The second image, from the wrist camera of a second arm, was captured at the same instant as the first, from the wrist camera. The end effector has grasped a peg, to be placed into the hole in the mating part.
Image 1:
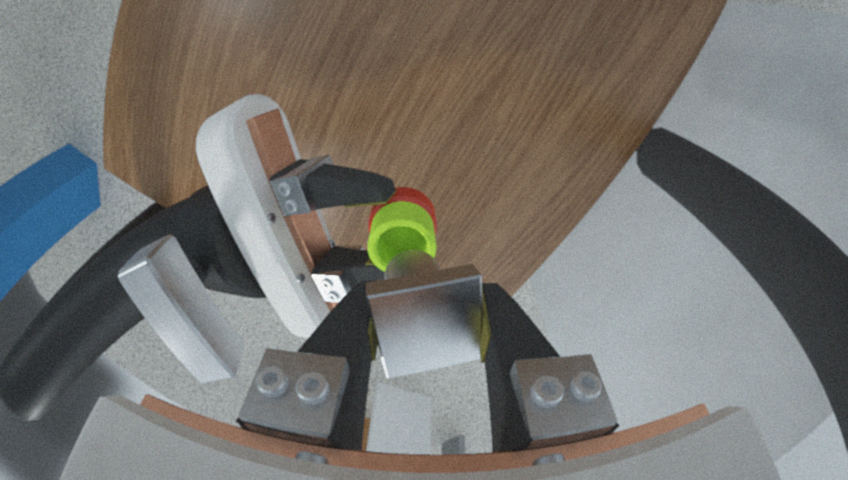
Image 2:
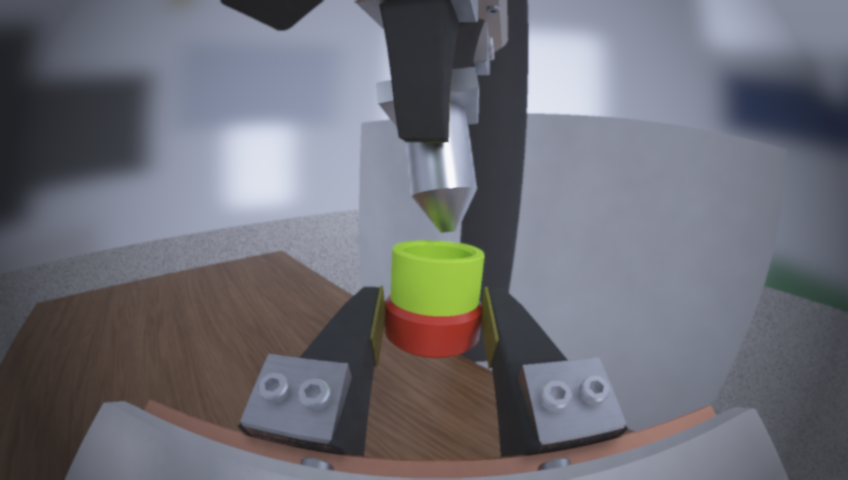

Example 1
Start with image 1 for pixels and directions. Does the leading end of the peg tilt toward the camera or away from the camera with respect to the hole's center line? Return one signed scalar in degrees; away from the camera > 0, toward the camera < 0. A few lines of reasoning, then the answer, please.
Leading end at [407, 261]
30 mm back along its center line: [422, 306]
If it were straight, that would be at [408, 323]
The difference has a component of 15.4 px toward the camera
At about 2.4 px/mm, that's 15.4 / 2.4 = 6.4 mm
Its back end leans asin(6.4 / 30) = 12° that way, so its leading end points away from the camera
=> 12
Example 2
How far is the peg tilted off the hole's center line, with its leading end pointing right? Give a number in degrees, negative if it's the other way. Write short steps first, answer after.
Leading end at [407, 261]
30 mm back along its center line: [422, 306]
If it were straight, that would be at [408, 323]
The difference has a component of 13.6 px right
At about 3.54 px/mm, that's 13.6 / 3.54 = 3.8 mm
Its back end leans asin(3.8 / 30) = 7° that way, so its leading end points left
=> -7
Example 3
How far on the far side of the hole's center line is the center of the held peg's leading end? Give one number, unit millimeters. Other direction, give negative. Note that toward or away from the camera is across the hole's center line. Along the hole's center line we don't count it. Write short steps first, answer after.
Image 1: leading end at [407, 261], hole at [401, 249]
Image 2: leading end at [448, 232], hole at [438, 249]
Let g be the gap along the axis, d the offset away from image 1's camera, and s the offset to the right in image 1
s ≈ 2.2 mm
In image 1 it looks 4.3 mm out along the axis: 0.57 g + 0.82 d - 0.01 s = 4.3
In image 2 it looks 4.9 mm out along the axis: 0.98 g - 0.05 d + 0.21 s = 4.9
Solving: g = 4.6 mm, d = 2.1 mm
=> 2.1
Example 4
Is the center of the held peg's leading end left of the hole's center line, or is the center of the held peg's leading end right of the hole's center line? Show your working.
Leading end at [407, 261], hole at [401, 249]
Gap along the axis ≈ 4.6 mm
Pushed straight in, it lands at [407, 254]
Its miss has a component of 6.0 px right
Scale that way ≈ 2.68 px/mm
Offset = 6.0 / 2.68 = 2.2 mm
=> Right
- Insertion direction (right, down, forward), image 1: [-0.04, -0.54, 0.84]
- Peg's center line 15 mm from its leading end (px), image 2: [442, 179]
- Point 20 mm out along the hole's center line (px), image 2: [443, 176]
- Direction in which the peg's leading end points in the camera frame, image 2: [0.11, 0.99, 0.01]
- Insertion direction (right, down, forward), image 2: [-0.06, 0.98, 0.19]
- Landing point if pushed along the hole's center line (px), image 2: [447, 248]
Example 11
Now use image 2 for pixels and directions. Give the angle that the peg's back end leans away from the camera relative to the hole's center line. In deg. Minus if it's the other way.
10
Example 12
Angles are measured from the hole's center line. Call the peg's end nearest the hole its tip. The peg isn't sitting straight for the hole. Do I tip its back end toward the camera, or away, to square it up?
Toward
